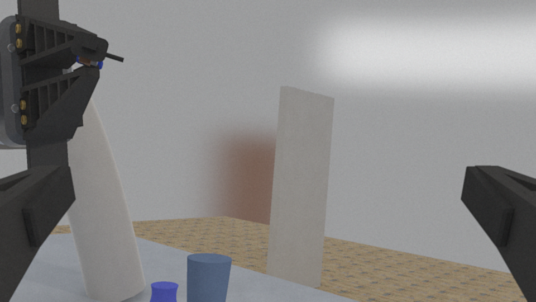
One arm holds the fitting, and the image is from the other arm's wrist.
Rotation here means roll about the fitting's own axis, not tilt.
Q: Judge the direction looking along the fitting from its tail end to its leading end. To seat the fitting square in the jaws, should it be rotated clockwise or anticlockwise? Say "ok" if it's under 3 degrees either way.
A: Clockwise
